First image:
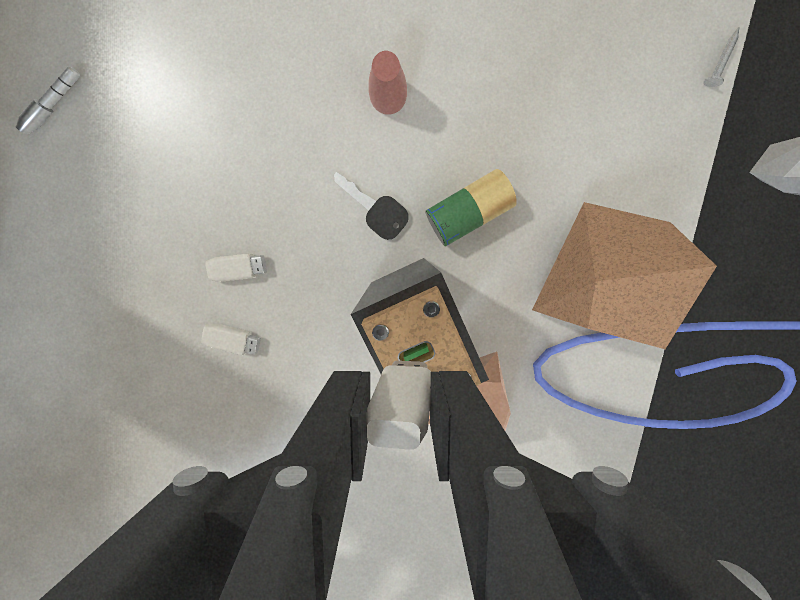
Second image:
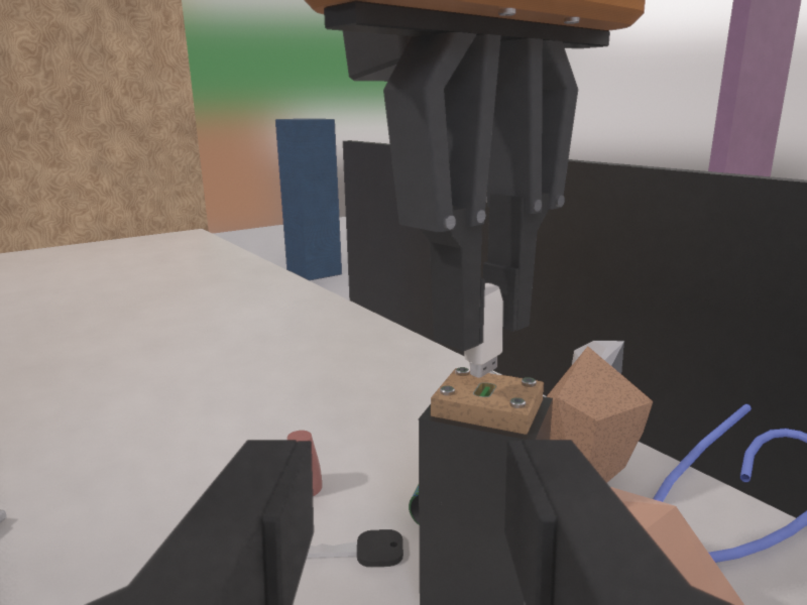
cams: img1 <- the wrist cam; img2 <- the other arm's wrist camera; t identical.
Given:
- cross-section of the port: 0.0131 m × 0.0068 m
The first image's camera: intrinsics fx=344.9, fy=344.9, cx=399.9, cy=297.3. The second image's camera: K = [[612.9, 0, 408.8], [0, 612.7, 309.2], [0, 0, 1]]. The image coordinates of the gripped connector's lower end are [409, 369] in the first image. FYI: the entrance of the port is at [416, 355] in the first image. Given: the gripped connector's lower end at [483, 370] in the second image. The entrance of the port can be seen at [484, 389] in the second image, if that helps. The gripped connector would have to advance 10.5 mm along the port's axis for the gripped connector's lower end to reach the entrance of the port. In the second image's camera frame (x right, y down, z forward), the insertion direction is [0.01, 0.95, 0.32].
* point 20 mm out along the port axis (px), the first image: [419, 376]
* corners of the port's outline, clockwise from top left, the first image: [397, 354], [428, 340], [435, 356], [404, 370]
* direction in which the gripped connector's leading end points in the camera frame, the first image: [0.14, -0.24, 0.96]
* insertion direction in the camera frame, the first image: [0.00, -0.17, 0.99]
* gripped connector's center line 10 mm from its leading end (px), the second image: [483, 349]
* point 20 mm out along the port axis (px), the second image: [486, 346]
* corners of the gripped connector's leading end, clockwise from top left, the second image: [468, 373], [487, 361], [499, 366], [479, 379]
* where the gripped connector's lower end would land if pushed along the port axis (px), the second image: [482, 392]
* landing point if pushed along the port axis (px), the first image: [409, 358]
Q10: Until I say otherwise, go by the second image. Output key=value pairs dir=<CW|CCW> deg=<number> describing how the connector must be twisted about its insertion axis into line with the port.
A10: dir=CCW deg=25.0
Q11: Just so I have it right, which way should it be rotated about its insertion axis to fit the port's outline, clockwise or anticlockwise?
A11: Anticlockwise
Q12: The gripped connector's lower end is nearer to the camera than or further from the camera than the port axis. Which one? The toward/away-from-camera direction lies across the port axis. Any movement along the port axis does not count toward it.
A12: nearer
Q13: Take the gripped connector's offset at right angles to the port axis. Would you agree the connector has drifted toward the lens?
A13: Yes
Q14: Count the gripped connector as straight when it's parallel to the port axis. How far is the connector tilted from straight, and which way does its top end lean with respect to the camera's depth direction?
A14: 8.9 degrees, top end toward the camera
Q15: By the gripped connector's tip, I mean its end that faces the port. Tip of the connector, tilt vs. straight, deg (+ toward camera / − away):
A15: -8.9°
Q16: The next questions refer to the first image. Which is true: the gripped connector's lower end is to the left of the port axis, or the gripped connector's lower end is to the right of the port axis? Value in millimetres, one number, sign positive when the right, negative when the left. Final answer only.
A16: -3
